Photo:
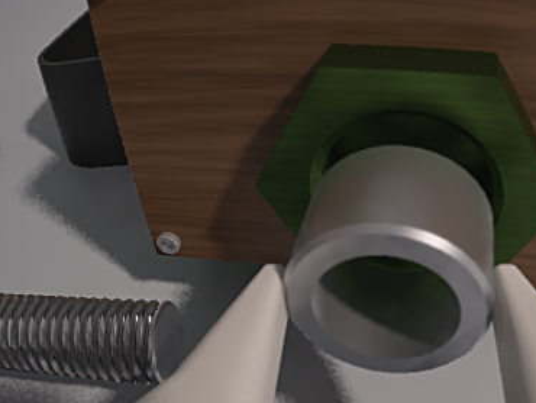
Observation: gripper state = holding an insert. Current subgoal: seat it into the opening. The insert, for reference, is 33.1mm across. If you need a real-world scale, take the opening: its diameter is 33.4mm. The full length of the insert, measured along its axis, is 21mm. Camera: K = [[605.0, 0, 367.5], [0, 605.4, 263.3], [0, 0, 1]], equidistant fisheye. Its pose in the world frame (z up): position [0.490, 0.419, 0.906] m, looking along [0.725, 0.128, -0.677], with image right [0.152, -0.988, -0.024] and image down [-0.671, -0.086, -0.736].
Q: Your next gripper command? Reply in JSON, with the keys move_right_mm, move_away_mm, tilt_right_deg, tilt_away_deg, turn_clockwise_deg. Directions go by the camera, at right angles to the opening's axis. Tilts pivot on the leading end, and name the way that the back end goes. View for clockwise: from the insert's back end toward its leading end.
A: {"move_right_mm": 0.0, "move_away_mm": 0.0, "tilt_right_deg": 0, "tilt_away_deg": 0, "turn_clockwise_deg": 0}
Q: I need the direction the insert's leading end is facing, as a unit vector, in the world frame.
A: [1.00, 0.01, 0.00]
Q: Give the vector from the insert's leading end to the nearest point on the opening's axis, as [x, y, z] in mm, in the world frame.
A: [0.0, 0.0, 0.0]
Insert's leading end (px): (400, 224)
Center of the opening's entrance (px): (405, 196)
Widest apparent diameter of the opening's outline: 174 px
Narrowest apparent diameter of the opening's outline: 140 px
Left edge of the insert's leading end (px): (310, 209)
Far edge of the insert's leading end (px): (388, 288)
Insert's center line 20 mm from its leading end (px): (386, 305)
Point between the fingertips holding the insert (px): (389, 283)
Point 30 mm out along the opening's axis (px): (384, 311)
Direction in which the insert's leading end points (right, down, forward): [0.14, -0.67, 0.73]
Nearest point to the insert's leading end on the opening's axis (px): (400, 224)
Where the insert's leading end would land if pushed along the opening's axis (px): (405, 196)
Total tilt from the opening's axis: 0.5 deg
